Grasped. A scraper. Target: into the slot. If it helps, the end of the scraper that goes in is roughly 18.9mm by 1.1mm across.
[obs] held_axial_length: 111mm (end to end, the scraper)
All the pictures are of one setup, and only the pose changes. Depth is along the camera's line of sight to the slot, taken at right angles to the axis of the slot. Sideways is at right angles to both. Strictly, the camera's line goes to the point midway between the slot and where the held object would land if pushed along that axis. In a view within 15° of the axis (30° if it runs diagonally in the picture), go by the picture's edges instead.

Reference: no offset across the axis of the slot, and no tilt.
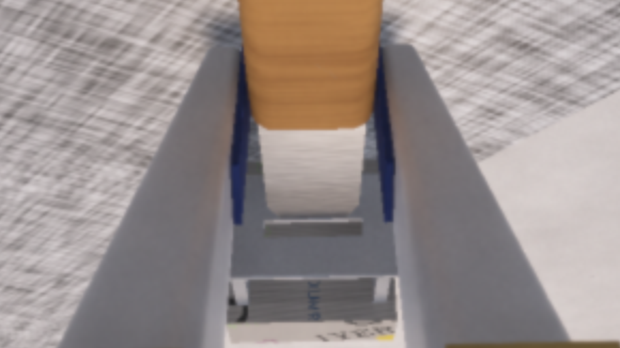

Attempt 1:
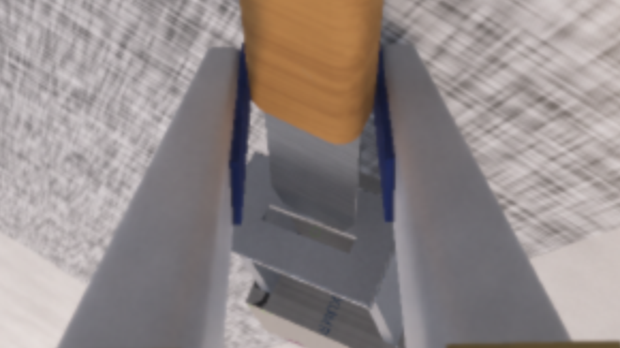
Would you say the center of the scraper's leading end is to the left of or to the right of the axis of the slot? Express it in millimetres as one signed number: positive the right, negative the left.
2.1
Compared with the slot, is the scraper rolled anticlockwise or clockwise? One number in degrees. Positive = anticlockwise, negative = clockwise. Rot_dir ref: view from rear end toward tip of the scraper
-1
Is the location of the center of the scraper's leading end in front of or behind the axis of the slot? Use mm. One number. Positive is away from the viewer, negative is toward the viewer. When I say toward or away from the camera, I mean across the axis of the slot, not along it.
0.6
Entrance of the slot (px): (308,228)
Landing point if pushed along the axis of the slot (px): (315,220)

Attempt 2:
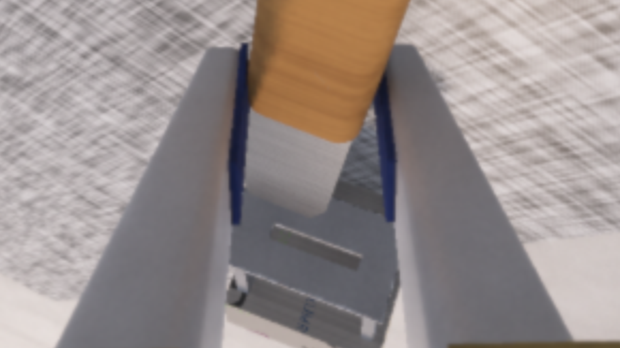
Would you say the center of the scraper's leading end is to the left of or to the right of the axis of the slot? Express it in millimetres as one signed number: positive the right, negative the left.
-7.1
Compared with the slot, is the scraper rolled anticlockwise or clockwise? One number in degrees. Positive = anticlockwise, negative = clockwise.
1
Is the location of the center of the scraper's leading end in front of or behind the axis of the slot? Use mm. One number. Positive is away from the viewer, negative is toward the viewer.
3.2
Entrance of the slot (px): (314,246)
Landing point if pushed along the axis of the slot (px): (283,234)

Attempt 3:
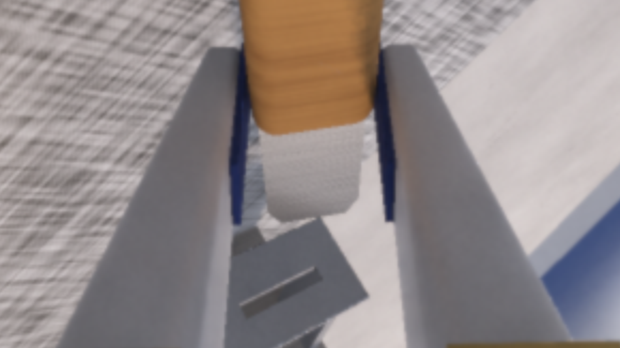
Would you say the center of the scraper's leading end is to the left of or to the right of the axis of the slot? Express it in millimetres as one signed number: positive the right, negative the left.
-1.9
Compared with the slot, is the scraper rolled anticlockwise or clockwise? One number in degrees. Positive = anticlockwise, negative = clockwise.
-23
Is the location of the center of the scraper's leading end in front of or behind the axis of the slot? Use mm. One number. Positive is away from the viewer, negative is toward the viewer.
0.8
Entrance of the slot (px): (282,291)
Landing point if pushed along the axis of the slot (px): (276,284)

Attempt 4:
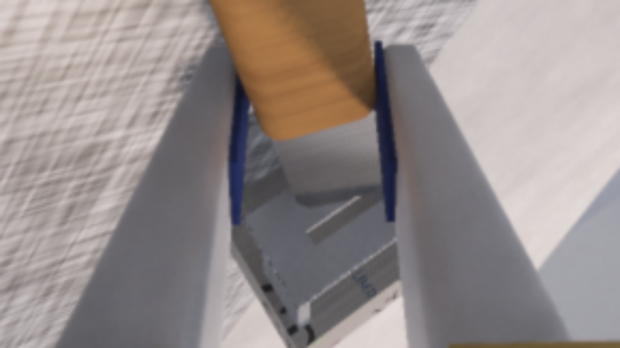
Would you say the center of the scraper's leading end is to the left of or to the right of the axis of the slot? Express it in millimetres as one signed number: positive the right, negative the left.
-2.0
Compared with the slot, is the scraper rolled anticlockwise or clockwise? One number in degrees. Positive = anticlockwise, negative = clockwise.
-21
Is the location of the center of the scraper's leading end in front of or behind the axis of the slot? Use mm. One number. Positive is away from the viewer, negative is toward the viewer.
1.0
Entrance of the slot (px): (351,210)
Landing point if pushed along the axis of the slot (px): (342,205)
